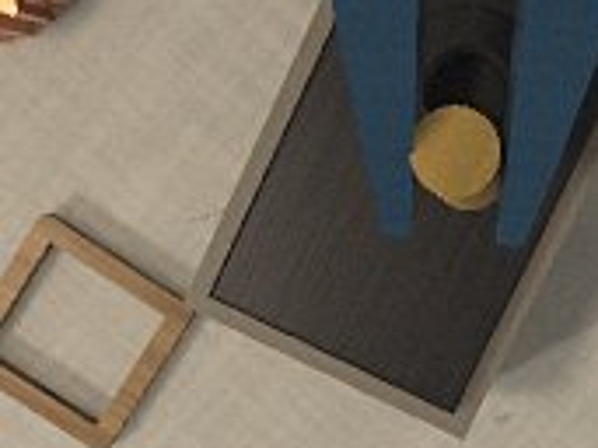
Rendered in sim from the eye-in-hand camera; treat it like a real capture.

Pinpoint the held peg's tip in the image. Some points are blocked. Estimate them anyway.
x=469, y=173
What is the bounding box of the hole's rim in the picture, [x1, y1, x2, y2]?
[430, 52, 506, 130]
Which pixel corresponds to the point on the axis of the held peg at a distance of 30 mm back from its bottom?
x=458, y=156
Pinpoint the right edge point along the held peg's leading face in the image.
x=505, y=173
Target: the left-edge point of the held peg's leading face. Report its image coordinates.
x=433, y=173
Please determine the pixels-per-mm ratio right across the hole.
8.7
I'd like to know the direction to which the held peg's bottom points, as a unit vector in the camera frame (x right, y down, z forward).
[0.01, -0.12, 0.99]
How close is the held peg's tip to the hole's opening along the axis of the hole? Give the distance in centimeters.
Can't tell exactly from nearly end-on: probably 0.00 to 0.80 cm. A look from the side would help.
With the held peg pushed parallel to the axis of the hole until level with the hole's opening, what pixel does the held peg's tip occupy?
x=469, y=173
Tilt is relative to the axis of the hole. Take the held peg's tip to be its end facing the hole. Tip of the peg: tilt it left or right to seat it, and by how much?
Left by 2°
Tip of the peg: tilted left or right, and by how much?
Right by 2°
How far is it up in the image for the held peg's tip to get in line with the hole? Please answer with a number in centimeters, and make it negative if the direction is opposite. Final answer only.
0.94
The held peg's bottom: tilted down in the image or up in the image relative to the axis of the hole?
Down
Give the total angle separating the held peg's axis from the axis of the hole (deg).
4 deg
